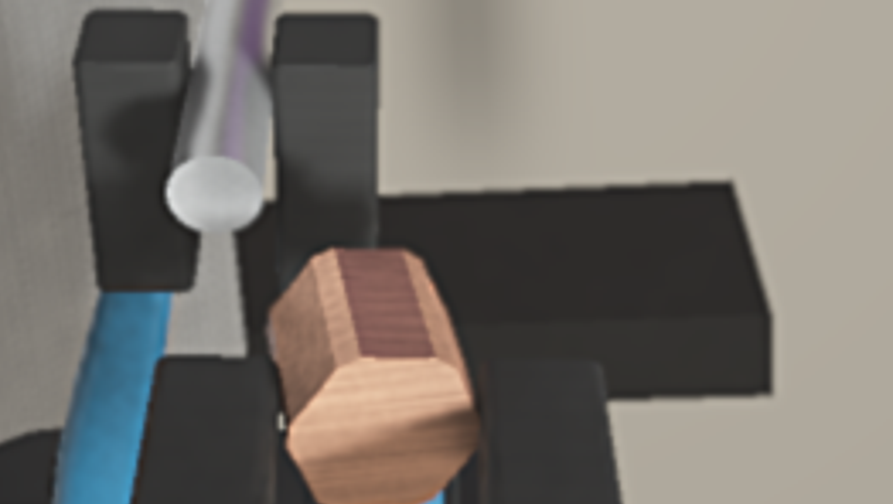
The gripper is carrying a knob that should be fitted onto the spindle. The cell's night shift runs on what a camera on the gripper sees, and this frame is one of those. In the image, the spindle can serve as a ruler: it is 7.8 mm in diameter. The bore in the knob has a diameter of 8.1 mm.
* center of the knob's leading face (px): (357, 319)
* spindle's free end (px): (214, 194)
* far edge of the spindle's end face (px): (212, 232)
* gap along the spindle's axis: 5.6 mm
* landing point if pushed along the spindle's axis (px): (358, 272)
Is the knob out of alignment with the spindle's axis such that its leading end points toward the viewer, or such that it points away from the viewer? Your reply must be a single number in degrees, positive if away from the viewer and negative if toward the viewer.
7
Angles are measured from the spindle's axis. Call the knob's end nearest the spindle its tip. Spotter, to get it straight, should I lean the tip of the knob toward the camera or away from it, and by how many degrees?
Toward the camera, 7°
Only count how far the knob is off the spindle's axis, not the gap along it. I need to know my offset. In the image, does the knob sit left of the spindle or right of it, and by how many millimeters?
Right of it, 12.5 mm
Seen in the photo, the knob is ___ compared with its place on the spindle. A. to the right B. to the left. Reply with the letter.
A
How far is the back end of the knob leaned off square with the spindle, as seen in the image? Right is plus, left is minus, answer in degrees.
10°
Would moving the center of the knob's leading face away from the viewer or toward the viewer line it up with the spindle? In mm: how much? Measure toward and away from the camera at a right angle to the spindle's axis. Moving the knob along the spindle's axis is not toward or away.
toward, 6.9 mm
